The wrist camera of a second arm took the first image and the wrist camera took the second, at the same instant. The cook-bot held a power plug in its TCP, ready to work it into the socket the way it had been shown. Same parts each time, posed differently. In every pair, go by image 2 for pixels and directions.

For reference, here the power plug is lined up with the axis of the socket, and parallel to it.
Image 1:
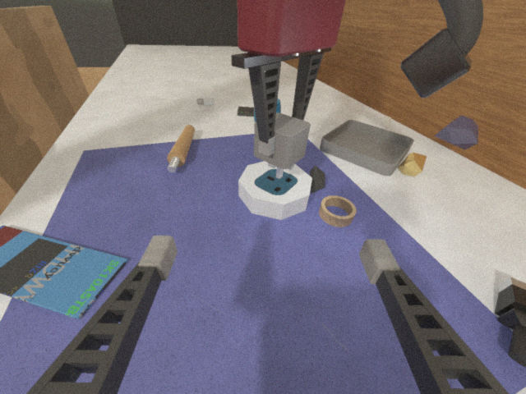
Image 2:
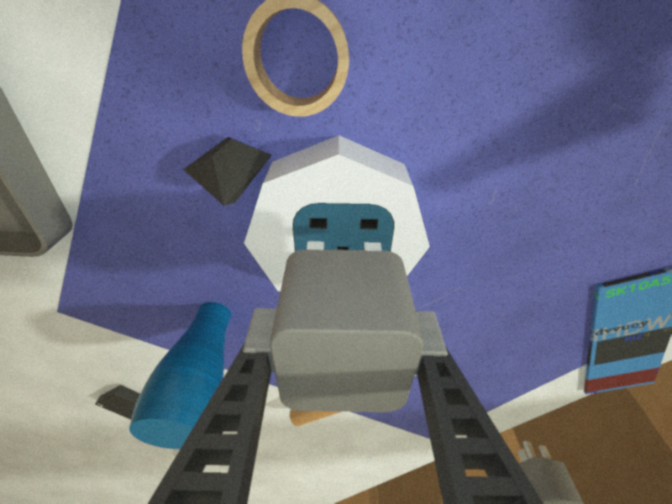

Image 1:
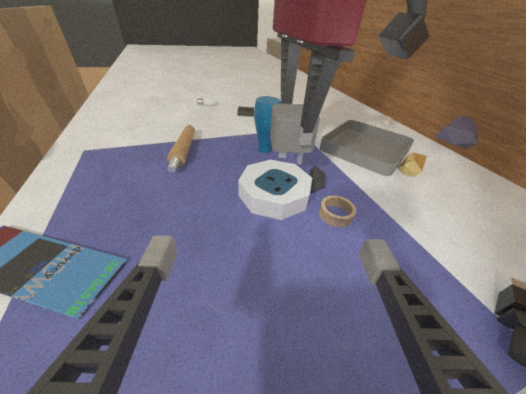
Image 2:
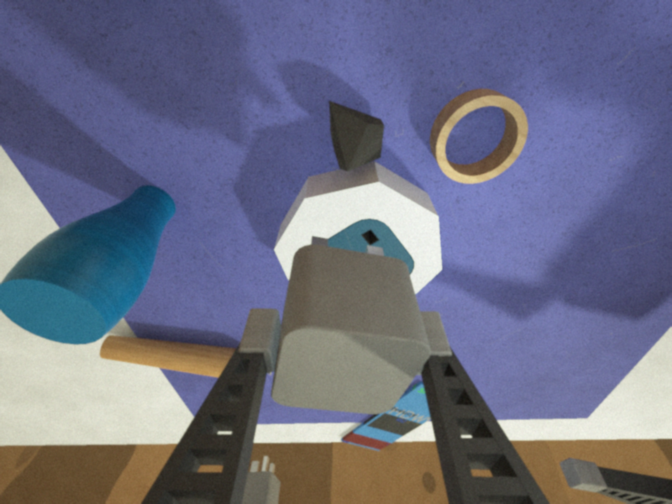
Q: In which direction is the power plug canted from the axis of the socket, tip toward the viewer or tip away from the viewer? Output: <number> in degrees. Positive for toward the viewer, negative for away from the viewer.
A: 1

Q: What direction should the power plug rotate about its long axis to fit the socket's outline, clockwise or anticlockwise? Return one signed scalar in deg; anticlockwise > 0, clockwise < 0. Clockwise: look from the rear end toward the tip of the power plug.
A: -41

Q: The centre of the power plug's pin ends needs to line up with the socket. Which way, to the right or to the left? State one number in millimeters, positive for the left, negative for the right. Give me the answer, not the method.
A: -11.4

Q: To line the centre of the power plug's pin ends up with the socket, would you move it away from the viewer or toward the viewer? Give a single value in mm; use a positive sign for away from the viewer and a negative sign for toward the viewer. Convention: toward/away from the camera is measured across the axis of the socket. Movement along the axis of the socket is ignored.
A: 17.8
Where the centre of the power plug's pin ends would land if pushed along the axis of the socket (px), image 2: [340, 233]
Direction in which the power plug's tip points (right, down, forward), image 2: [-0.01, -0.63, 0.78]

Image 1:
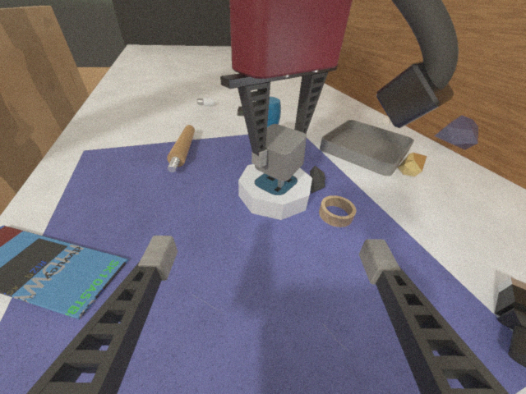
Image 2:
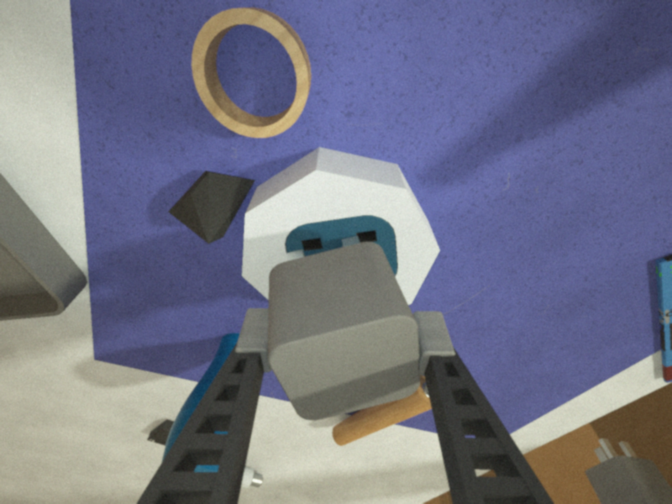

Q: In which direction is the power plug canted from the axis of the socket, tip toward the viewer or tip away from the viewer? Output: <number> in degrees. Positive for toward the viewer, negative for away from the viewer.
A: -1

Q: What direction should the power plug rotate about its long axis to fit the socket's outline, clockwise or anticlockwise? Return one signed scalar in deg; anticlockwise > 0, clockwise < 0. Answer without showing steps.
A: -1

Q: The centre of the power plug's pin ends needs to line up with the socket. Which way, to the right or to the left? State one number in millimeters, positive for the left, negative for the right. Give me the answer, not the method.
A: -6.2

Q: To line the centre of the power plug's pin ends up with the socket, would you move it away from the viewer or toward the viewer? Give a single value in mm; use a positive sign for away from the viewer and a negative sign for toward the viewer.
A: -1.7
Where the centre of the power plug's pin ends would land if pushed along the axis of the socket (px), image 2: [328, 261]
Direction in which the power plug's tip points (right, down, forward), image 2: [-0.16, -0.59, 0.79]

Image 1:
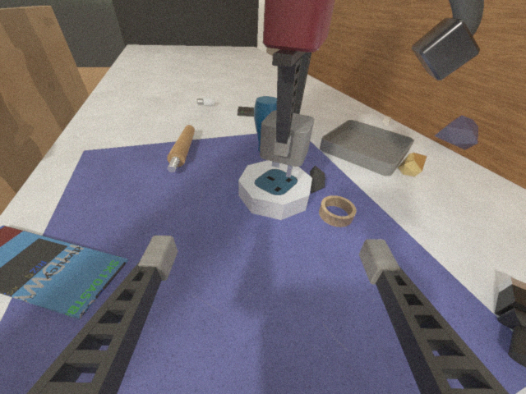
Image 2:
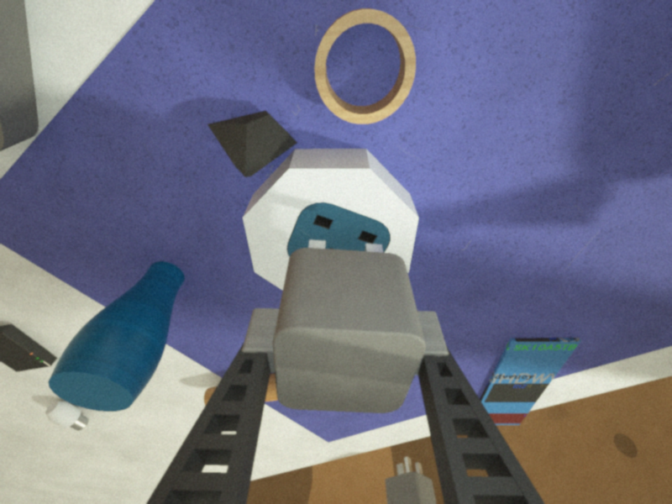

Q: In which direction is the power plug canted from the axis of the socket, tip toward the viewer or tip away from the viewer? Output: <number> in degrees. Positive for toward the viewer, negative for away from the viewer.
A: 0

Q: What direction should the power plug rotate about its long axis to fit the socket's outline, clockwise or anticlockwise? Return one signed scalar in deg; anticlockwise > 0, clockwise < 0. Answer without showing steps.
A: -18

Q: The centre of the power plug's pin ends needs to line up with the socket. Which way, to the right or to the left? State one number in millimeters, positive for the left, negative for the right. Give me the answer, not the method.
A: 2.3

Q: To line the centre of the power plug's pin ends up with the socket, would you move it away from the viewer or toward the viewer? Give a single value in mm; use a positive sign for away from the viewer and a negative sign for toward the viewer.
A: 5.4
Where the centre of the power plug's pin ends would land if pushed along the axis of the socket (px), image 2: [342, 236]
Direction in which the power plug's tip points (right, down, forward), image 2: [0.01, -0.62, 0.79]

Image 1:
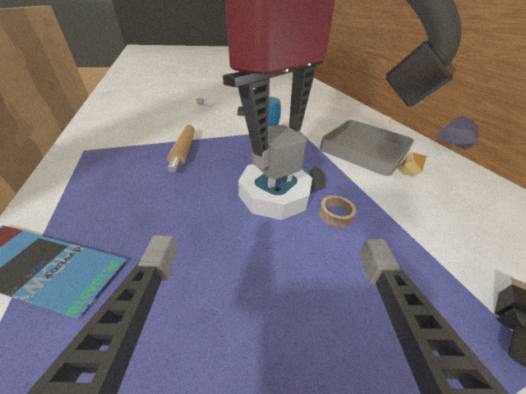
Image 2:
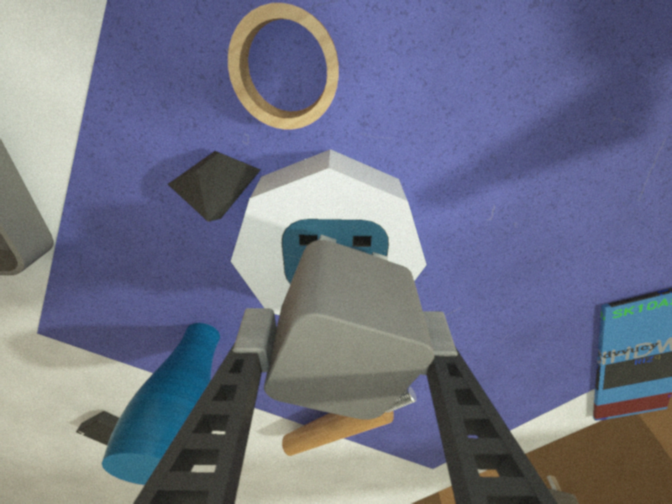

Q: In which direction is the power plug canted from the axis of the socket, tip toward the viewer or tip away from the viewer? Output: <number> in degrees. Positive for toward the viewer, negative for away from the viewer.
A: 1

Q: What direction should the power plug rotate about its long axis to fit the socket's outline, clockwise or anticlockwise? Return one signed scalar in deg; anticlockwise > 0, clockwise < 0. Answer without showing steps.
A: 20

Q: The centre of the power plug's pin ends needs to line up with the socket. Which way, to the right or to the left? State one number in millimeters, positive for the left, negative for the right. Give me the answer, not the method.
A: 3.7

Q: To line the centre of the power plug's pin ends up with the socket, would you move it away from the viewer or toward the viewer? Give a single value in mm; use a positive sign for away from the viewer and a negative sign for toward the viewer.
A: 0.0
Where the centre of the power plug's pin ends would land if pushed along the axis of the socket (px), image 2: [343, 259]
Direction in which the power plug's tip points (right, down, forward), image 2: [0.02, -0.58, 0.81]
